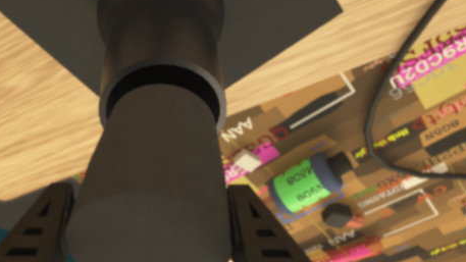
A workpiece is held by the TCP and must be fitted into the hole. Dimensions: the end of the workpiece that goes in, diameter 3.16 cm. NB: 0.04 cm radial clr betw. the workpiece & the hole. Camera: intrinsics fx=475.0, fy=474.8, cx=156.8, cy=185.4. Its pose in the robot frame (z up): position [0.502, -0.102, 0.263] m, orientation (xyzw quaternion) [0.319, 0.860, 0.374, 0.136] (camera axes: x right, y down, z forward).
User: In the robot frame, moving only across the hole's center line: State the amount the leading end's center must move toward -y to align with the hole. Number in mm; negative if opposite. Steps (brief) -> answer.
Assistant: Move to the right ≈ 0.1 mm, along [-0.77, 0.63, 0.00]
Move away from the viewer ≈ 5.3 mm, along [0.63, 0.77, 0.00]
y: 0.1 × 0.63 + 5.3 × 0.77 = 4.1 mm
Answer: -4.1
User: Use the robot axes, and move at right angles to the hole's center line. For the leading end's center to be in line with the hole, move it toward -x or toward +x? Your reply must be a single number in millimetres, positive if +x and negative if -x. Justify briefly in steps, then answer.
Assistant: Move to the right ≈ 0.1 mm, along [-0.77, 0.63, 0.00]
Move away from the viewer ≈ 5.3 mm, along [0.63, 0.77, 0.00]
x: 0.1 × -0.77 + 5.3 × 0.63 = 3.3 mm
Answer: 3.3
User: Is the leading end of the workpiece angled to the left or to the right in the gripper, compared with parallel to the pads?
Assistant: Right
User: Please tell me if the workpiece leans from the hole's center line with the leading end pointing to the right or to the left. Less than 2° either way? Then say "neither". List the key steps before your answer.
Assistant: Leading end at (162, 128)
30 mm back along its center line: (151, 219)
If it were straight, that would be at (164, 220)
The difference has a component of 12.8 px to the left
At about 4.7 px/mm, that's 12.8 / 4.7 = 2.7 mm
Its rear end leans asin(2.7 / 30) = 5° that way, so its leading end points to the right
Answer: Right
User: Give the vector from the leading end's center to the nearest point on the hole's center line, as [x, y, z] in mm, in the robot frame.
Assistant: [3.2, 4.2, 0.0]
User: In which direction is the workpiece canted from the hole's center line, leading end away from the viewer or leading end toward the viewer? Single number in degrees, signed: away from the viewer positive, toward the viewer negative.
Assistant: 0
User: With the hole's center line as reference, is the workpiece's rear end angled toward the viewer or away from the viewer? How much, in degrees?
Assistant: 0°
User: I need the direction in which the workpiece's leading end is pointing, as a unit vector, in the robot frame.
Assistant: [-0.07, 0.06, -1.00]
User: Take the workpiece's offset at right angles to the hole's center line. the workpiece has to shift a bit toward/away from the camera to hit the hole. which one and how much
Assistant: away, 5.3 mm
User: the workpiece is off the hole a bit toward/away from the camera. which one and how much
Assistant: toward, 5.3 mm
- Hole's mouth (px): (162, 114)
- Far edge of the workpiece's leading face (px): (163, 166)
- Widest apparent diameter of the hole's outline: 114 px
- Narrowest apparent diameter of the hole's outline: 91 px
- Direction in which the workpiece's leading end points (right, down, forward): [0.09, -0.73, 0.68]
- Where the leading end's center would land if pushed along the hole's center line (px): (161, 98)
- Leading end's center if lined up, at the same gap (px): (163, 144)
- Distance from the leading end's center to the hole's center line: 5.3 mm
